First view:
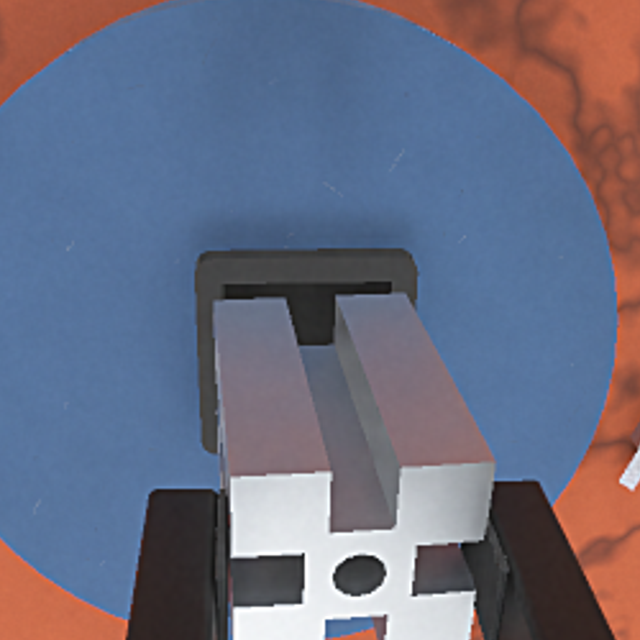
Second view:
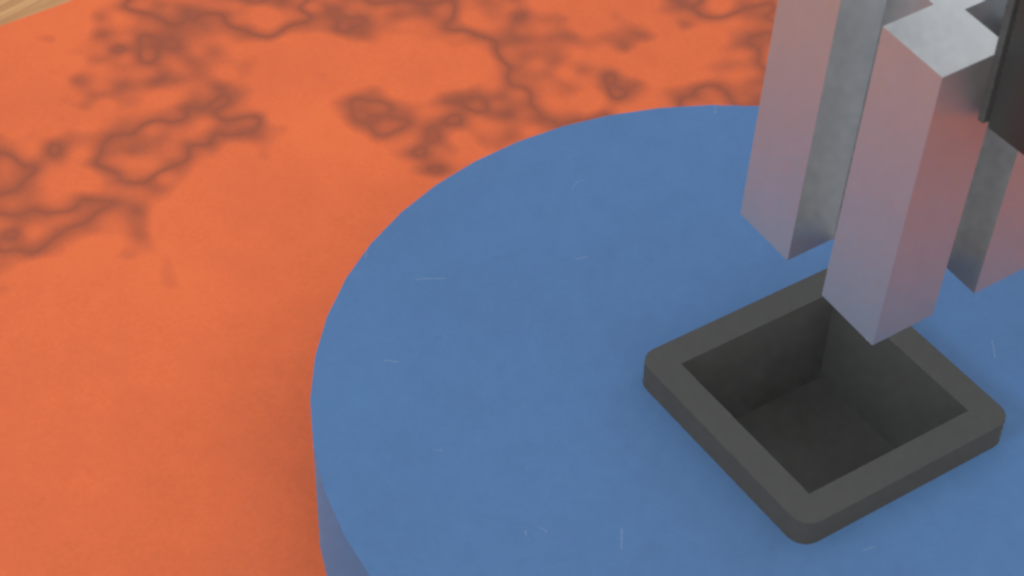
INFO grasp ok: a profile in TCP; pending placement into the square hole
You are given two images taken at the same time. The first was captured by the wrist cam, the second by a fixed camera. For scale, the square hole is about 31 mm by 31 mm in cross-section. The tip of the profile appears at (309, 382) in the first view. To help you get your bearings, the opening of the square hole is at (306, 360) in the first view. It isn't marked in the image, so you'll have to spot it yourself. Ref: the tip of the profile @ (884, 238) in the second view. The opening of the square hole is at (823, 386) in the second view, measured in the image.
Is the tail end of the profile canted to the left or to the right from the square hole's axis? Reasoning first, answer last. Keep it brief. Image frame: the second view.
Tip at (884, 238)
30 mm back along its center line: (924, 83)
If it were straight, that would be at (918, 74)
The difference has a component of 7.4 px to the right
At about 7.53 px/mm, that's 7.4 / 7.53 = 1.0 mm
Its tail end leans asin(1.0 / 30) = 2° that way, so its tip points to the left
Answer: Right
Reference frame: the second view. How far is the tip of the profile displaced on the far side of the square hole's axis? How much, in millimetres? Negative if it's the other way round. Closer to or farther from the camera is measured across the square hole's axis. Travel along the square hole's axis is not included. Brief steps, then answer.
The second view: tip at (884, 238), square hole at (823, 386)
The first view: tip at (309, 382), square hole at (306, 360)
Let g be the gap along the axis, d the offset away from the second view's camera, and s the offset to the right in the second view
s ≈ 4.7 mm
In the second view it looks 22.9 mm out along the axis: 0.7 g + 0.71 d - 0.01 s = 22.9
In the first view it looks 3.7 mm out along the axis: 0.43 g - 0.74 d - 0.51 s = 3.7
Solving: g = 25.9 mm, d = 6.8 mm
Answer: 6.8
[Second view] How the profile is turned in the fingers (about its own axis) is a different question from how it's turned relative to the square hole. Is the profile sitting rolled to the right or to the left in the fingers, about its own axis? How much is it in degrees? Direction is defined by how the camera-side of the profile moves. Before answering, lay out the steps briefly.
Across its tip, its midline runs from (819, 177) to (953, 304)
Square in the fingers, that would run from (819, 177) to (953, 304)
So it's rolled about 0°
Answer: 0 deg
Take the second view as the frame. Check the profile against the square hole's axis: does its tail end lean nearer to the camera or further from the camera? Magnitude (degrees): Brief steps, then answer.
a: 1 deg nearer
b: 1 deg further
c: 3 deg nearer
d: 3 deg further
Tip at (884, 238)
30 mm back along its center line: (924, 83)
If it were straight, that would be at (918, 74)
The difference has a component of 7.9 px nearer to the camera
At about 4.42 px/mm, that's 7.9 / 4.42 = 1.8 mm
Its tail end leans asin(1.8 / 30) = 3° that way, so its tip points further from the camera
Answer: c
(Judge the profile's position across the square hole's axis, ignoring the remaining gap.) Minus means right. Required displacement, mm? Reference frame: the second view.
4.7 mm
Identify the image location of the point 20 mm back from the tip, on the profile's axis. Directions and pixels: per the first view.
(326, 447)
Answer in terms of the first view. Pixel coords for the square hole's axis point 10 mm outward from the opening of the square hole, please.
(309, 384)
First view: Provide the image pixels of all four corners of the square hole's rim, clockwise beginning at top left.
(221, 284), (391, 281), (384, 430), (225, 433)
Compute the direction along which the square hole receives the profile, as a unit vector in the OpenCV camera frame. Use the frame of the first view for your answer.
[0.01, -0.43, 0.90]
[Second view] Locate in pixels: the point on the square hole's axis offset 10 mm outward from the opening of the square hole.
(832, 340)
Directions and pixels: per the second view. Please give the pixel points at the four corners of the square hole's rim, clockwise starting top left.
(680, 363), (835, 290), (968, 410), (809, 493)
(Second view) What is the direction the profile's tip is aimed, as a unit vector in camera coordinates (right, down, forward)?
[-0.04, 0.68, 0.73]
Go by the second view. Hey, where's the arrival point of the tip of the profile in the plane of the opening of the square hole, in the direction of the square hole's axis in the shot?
(859, 362)
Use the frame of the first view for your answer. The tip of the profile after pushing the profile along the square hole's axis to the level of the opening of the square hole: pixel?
(300, 320)
